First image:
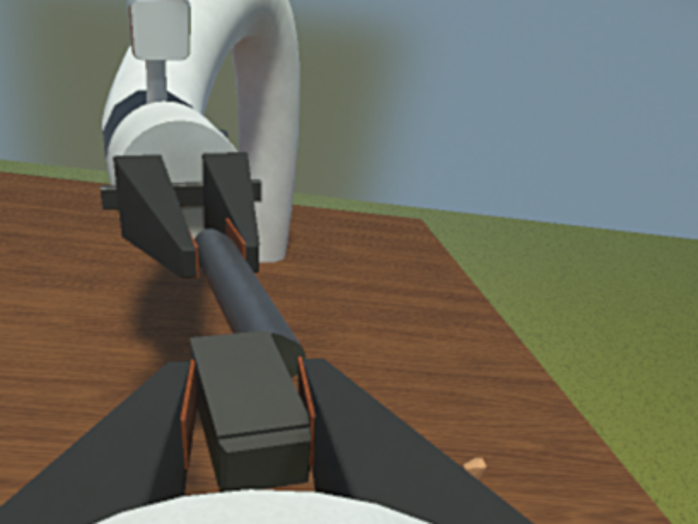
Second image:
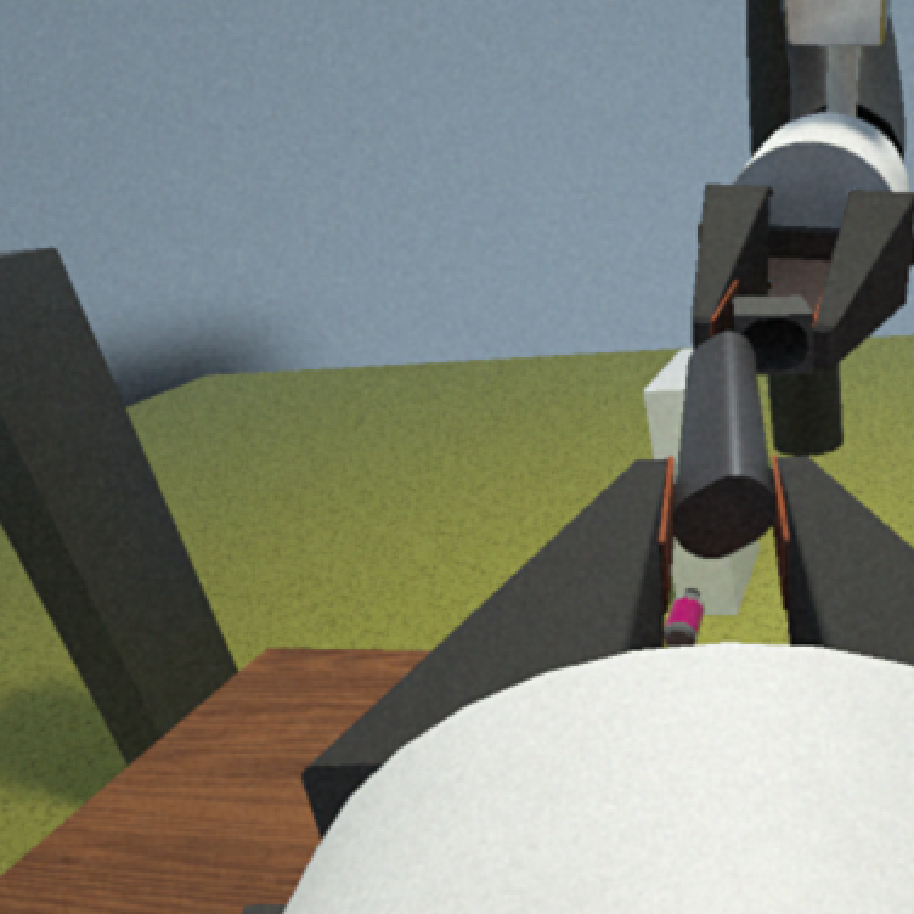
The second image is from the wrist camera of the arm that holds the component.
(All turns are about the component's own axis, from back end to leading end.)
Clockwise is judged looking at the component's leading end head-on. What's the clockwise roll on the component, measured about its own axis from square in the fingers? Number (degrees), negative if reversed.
30.7
